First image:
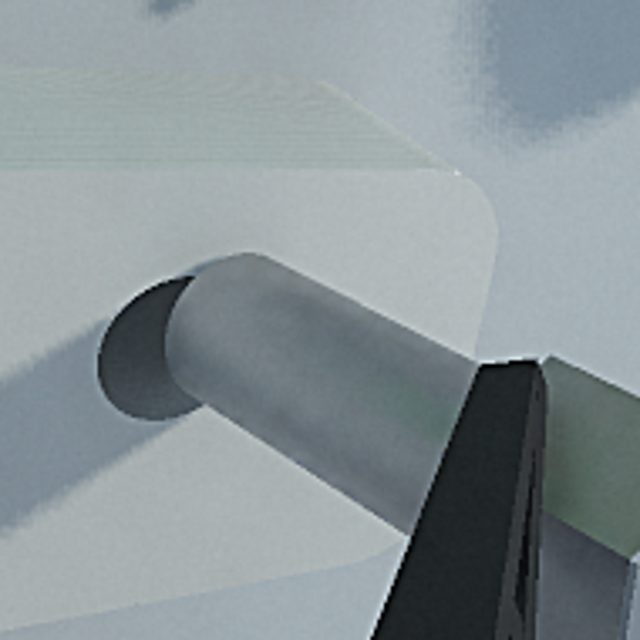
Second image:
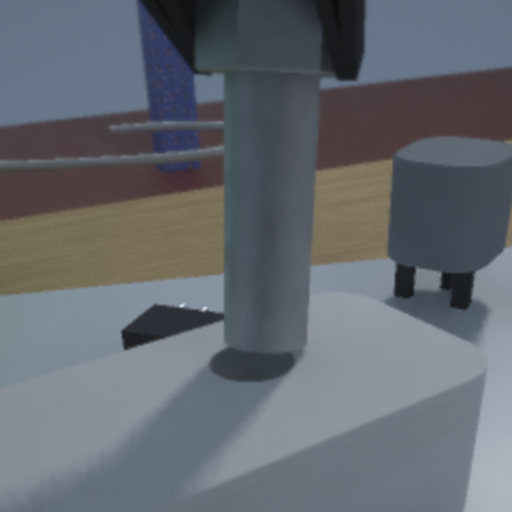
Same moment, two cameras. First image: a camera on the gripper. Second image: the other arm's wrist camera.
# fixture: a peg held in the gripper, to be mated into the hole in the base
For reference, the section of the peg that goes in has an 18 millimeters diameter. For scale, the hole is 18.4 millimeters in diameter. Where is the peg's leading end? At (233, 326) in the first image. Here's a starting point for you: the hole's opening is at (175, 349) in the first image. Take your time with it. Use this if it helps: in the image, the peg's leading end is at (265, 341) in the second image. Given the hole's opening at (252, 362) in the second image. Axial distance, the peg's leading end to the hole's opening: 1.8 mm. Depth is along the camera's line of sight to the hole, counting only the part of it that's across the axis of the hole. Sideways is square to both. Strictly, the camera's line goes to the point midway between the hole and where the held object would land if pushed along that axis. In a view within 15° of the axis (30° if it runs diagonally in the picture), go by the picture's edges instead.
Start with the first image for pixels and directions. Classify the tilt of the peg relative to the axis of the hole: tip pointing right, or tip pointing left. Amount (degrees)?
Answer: Left, 10.4 deg

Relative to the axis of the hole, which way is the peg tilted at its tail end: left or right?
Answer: Right

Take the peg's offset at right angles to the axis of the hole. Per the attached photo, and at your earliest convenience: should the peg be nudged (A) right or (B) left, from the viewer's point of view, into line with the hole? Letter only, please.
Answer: B

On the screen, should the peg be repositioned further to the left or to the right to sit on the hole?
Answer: It should be repositioned further to the left.
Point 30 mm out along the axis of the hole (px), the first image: (289, 482)
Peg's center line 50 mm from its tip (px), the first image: (528, 496)
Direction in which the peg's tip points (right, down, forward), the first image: [-0.72, -0.21, 0.67]
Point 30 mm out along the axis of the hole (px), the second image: (244, 214)
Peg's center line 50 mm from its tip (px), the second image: (272, 71)
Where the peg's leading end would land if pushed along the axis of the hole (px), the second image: (265, 349)
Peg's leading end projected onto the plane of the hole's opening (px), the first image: (227, 320)

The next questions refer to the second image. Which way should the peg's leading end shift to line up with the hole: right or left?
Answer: Left

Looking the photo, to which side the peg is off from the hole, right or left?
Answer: Right
